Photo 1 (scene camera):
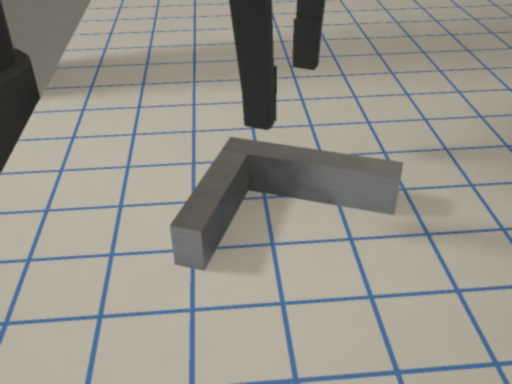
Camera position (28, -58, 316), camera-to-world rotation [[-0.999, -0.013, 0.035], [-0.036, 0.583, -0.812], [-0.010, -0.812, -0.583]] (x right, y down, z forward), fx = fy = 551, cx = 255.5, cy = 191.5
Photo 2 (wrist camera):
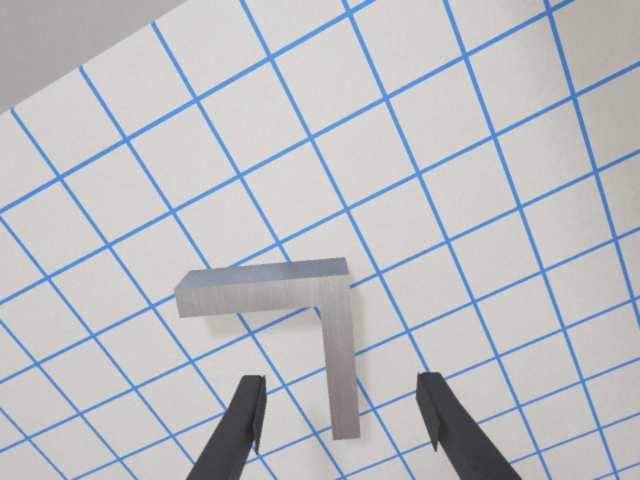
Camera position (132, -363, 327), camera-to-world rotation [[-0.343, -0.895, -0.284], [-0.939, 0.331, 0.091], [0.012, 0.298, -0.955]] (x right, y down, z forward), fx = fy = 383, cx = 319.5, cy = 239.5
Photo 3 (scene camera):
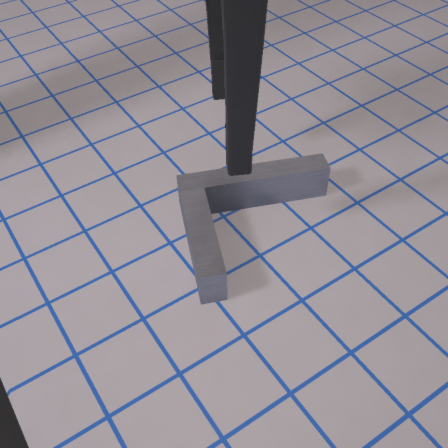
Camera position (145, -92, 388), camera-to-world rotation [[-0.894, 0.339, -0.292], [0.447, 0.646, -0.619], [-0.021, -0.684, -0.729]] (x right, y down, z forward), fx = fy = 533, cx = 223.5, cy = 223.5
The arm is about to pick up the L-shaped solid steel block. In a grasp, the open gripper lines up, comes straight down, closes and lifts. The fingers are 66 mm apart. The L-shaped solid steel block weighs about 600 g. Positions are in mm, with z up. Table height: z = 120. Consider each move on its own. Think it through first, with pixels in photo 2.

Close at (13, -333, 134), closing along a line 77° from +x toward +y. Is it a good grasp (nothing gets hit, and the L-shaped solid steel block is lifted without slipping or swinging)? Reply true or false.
Open fingertips: (280, 349) and (394, 336)
Their height above the table: 14 mm
Way in: clear.
The fingers overlap it by 12 mm from their tips.
Width at the pads: 16 mm
Once gripped, the pads press on it head-on.
Weight: about 600 g
Center of mass: (303, 325), 22 mm horizontally from the middle of where it's gripped
The pads can hold that.
Answer: true

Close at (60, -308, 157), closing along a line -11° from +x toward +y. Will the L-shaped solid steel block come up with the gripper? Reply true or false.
Open fingertips: (244, 243) and (273, 363)
Their height above the table: 37 mm
Way in: clear.
Between the pads: nothing. They close 11 mm short of it.
Answer: false

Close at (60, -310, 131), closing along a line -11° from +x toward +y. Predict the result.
Open fingertips: (258, 225) and (282, 334)
Their height above the table: 11 mm
Way in: clear.
The fingers overlap it by 15 mm from their tips.
Width at the pads: 17 mm
Once gripped, the pads press on it head-on.
Weight: about 600 g
Center of mass: (303, 325), 30 mm horizontally from the middle of where it's gripped
The pads can hold that.
Answer: It's held firmly, and lifts cleanly.

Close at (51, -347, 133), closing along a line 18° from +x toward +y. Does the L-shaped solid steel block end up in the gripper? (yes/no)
Open fingertips: (300, 232) and (374, 319)
Their height above the table: 13 mm
Way in: clear.
The fingers overlap it by 13 mm from their tips.
They meet a corner or a slope.
That's too steep for friction to hold.
Answer: no
